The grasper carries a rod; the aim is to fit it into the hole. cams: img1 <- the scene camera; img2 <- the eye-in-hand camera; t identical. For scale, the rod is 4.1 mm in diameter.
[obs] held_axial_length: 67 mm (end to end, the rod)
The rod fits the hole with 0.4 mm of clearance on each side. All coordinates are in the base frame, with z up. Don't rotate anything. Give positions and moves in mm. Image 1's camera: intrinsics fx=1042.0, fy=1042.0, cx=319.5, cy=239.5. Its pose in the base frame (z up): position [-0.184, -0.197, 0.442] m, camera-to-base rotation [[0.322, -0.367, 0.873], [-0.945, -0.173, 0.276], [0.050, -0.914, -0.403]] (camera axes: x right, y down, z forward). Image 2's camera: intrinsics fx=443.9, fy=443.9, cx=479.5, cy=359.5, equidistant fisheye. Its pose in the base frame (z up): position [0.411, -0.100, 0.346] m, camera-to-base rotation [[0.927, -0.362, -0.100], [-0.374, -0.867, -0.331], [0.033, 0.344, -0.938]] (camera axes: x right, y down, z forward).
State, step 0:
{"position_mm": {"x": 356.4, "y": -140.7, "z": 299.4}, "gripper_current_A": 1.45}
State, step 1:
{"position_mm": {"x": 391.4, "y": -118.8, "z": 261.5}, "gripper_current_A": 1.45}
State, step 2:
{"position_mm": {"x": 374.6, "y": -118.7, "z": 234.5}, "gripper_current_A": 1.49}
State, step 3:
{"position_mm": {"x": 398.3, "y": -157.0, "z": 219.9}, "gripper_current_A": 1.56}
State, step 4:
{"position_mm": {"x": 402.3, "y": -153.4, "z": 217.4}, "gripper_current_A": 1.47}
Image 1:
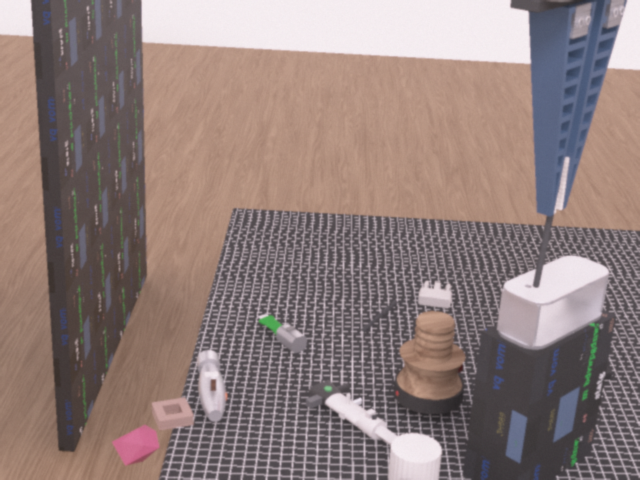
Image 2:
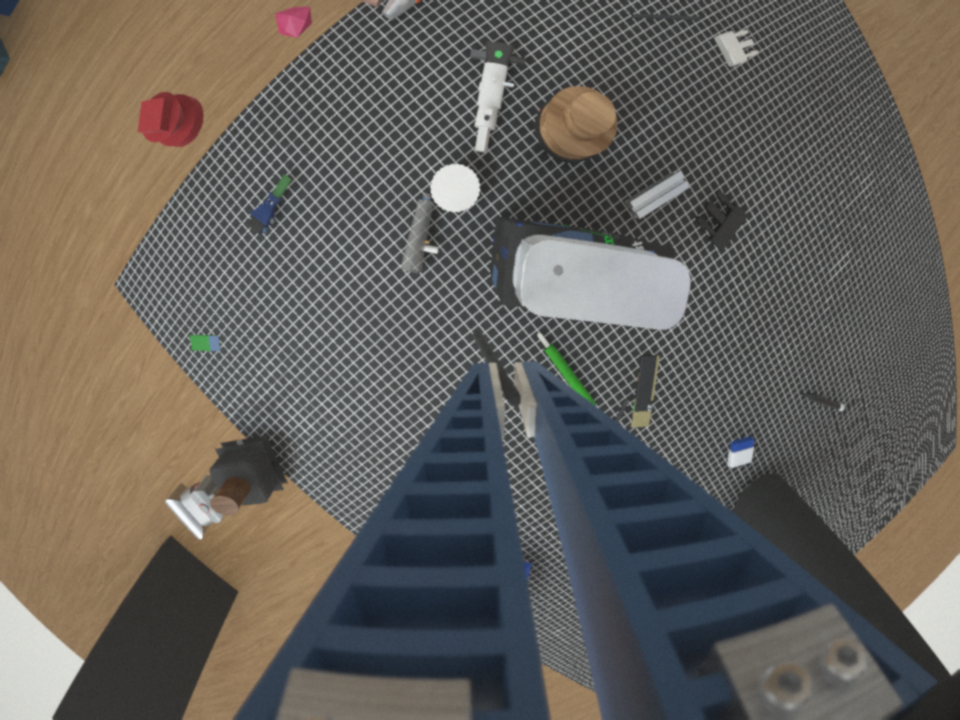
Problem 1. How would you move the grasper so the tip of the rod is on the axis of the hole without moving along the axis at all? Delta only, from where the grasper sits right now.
{"x": 43.8, "y": 8.2, "z": 0.0}
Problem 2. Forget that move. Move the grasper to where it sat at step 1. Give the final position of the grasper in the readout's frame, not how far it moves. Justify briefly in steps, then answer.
Now at {"x": 402.3, "y": -153.4, "z": 217.4}
Move by {"x": -10.9, "y": 34.6, "z": 44.1}
x: 402.3 - 10.9 = 391.4
y: -153.4 + 34.6 = -118.8
z: 217.4 + 44.1 = 261.5
=> {"x": 391.4, "y": -118.8, "z": 261.5}
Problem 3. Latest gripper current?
1.47 A
